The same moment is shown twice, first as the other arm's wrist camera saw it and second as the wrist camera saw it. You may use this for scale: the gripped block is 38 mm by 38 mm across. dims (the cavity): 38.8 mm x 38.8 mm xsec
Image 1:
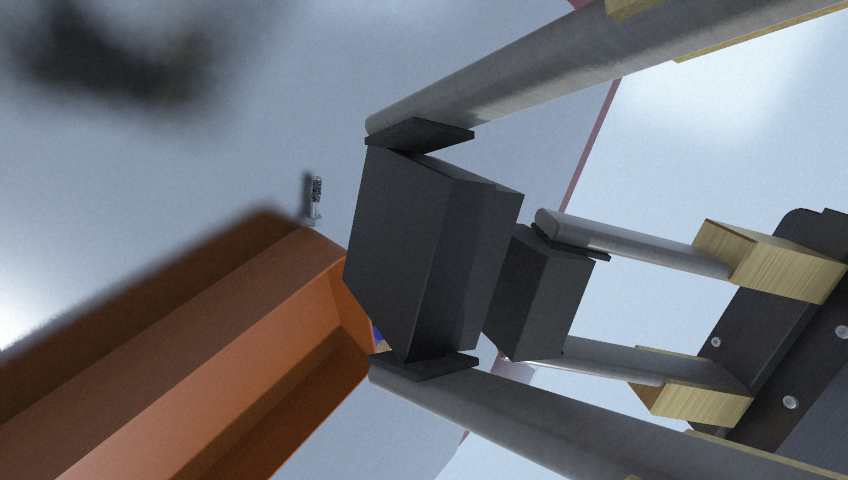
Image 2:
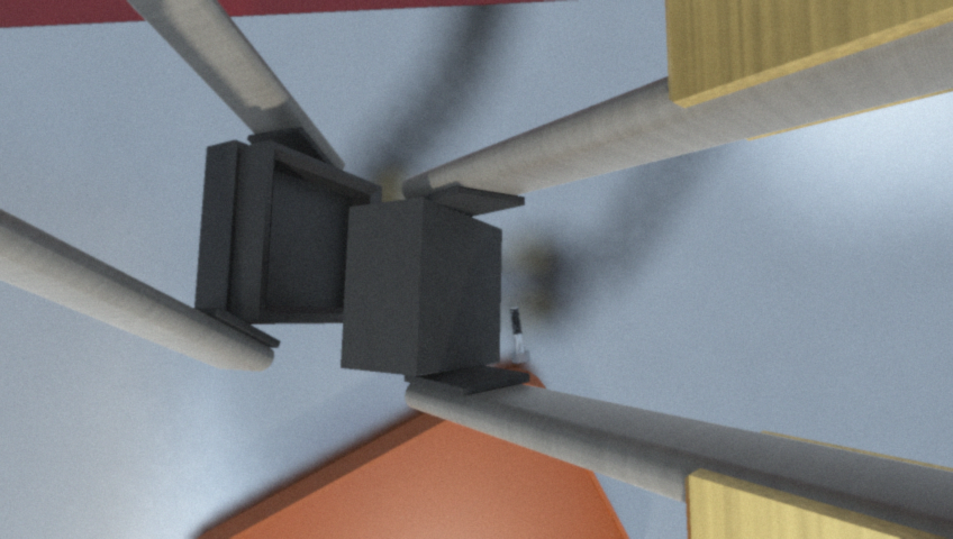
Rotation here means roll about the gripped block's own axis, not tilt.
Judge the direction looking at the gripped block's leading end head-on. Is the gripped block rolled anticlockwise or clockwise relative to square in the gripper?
anticlockwise
